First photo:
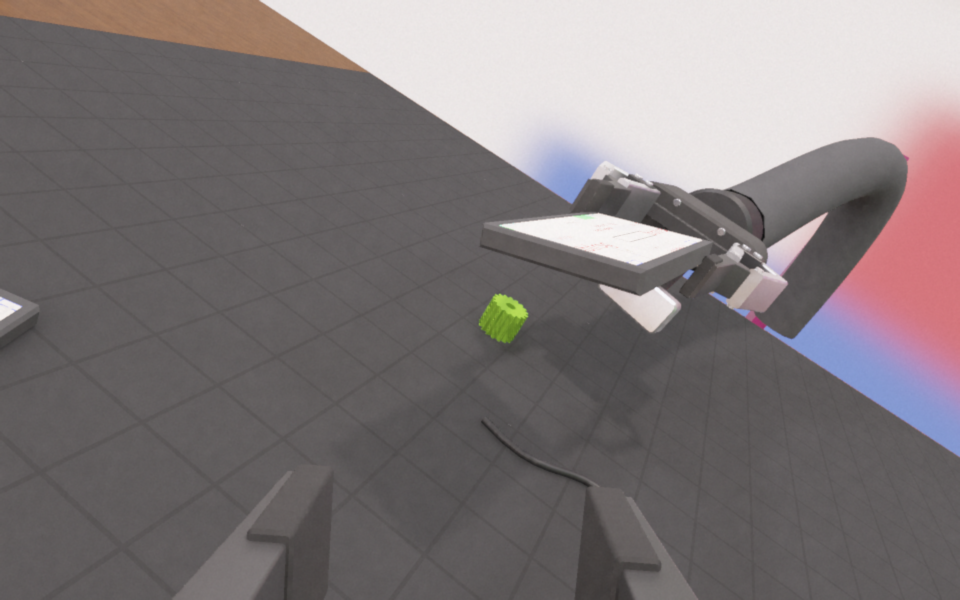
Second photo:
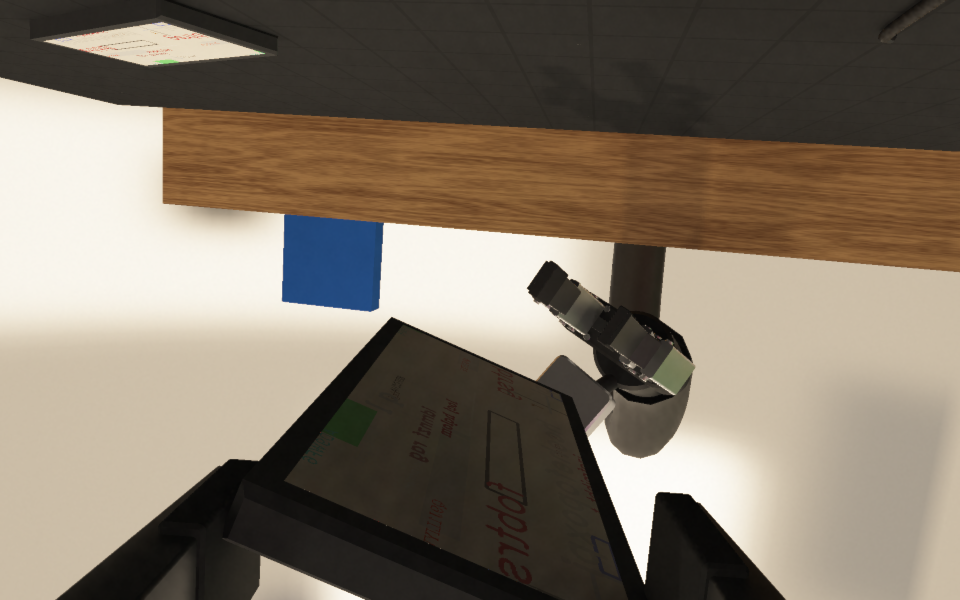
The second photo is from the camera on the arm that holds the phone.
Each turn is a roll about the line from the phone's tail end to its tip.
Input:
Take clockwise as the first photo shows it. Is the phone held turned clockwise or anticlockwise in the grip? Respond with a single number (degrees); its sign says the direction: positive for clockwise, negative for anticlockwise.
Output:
-19.8
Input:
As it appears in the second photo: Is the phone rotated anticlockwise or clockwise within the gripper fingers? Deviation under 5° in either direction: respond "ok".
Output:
clockwise
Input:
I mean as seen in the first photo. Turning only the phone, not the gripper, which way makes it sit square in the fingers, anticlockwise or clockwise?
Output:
clockwise
